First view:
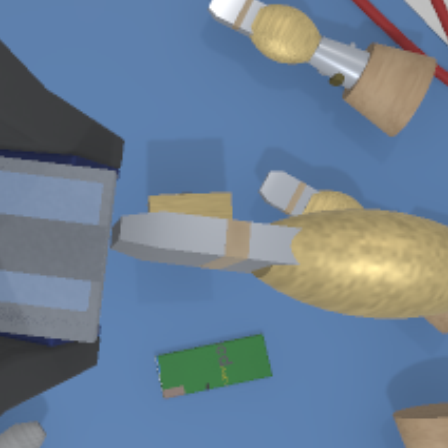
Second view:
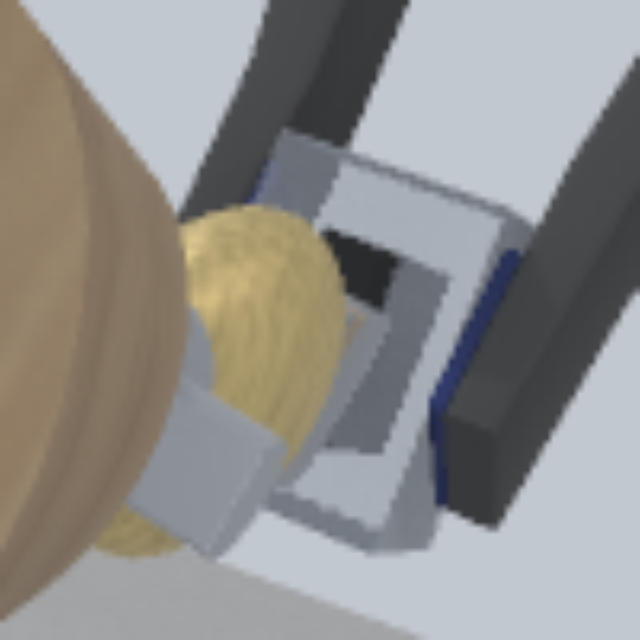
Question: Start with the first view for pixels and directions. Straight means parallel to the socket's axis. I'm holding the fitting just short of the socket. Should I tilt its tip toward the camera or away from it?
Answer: Away from the camera.

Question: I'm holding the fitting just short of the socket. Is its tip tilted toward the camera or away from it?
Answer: Toward the camera.

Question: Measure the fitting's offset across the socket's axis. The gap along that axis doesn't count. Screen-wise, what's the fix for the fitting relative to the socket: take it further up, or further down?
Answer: Take it further down on the screen.

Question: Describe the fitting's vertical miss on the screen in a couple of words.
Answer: Too far up

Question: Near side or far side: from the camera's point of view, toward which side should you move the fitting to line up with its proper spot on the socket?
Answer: Near side

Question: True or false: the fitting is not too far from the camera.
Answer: False
